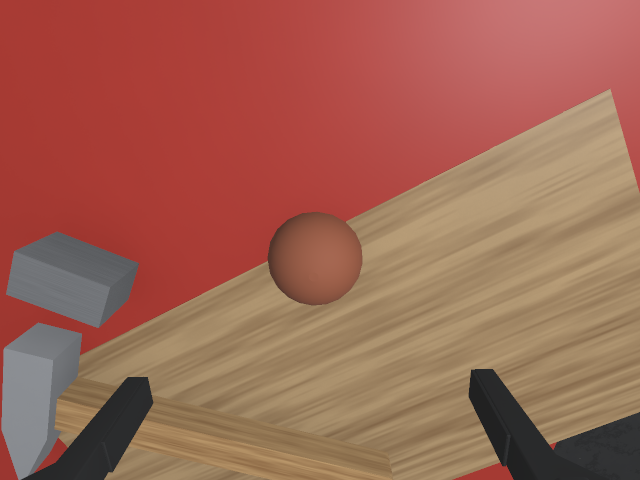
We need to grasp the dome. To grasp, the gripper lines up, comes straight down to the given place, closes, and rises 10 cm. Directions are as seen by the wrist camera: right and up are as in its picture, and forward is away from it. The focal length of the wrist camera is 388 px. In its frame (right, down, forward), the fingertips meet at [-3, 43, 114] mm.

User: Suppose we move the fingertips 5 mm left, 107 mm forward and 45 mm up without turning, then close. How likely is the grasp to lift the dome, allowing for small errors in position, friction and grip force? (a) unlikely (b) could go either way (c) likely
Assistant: b

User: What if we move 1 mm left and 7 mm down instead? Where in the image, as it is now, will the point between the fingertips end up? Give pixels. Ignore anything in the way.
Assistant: [304, 411]

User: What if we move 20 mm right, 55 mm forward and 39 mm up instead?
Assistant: [358, 249]
